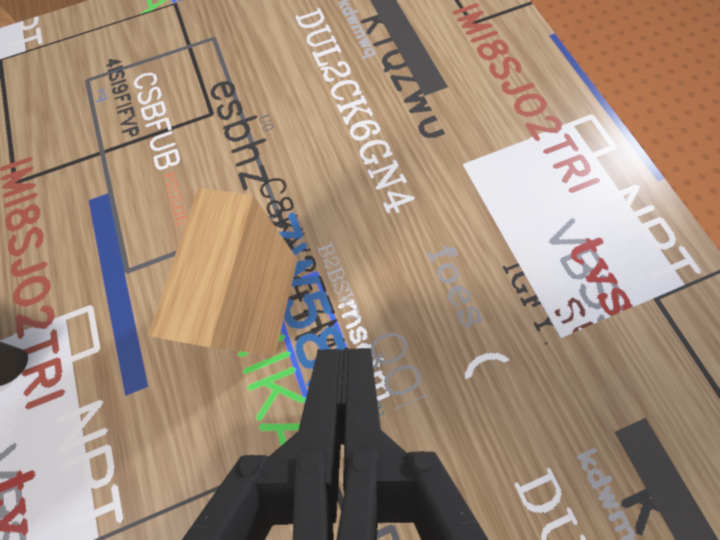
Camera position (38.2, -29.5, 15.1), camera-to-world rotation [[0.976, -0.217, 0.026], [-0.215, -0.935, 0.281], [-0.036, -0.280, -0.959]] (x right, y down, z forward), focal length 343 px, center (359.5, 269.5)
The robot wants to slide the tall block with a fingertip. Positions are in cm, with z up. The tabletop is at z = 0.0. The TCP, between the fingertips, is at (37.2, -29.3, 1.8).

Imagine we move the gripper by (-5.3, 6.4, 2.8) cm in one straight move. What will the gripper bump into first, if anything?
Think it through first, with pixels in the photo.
Path of the gripper's tip: (346, 370) to (150, 216)
Height above the table: 1.8 cm to 4.5 cm
After 2.7 cm, a finger hits the tall block at (258, 304).
Answer: The tall block
